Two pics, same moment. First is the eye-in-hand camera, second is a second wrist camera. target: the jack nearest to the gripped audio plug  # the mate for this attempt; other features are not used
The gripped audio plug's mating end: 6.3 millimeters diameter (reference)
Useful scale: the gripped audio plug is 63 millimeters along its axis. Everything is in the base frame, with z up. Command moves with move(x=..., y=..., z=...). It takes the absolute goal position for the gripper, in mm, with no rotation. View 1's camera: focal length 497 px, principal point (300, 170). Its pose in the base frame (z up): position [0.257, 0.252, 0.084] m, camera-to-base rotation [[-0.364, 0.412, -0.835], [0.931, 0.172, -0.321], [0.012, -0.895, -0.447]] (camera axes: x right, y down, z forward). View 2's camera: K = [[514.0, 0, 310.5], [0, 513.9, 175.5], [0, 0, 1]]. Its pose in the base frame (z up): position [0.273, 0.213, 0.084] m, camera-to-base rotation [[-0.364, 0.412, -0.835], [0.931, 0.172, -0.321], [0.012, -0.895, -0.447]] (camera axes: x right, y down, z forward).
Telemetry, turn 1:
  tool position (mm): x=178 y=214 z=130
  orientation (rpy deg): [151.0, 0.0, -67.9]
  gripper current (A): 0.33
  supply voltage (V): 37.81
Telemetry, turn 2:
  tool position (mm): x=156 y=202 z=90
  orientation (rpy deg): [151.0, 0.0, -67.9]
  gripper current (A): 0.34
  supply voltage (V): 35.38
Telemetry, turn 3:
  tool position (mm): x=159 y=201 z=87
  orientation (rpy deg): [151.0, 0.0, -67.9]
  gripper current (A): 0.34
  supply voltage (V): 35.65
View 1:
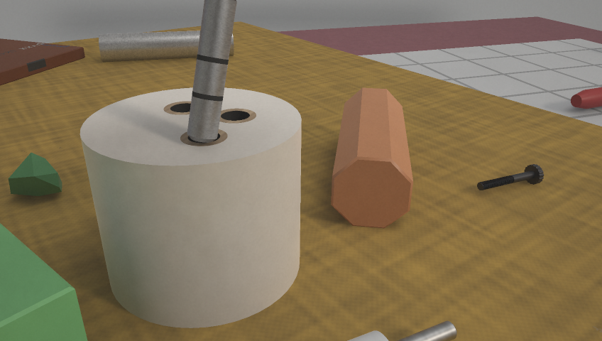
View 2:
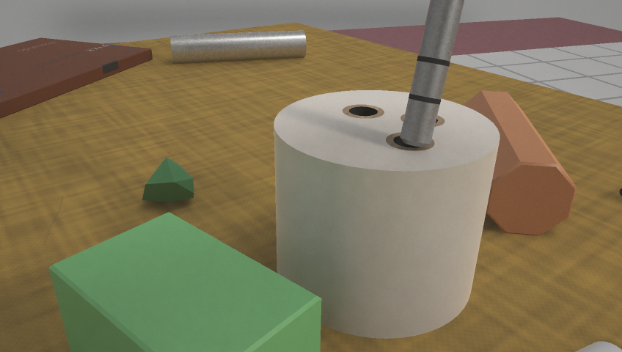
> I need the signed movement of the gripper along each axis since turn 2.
x=3 y=-1 z=-3

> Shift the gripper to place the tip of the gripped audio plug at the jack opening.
move(x=156, y=200, z=86)
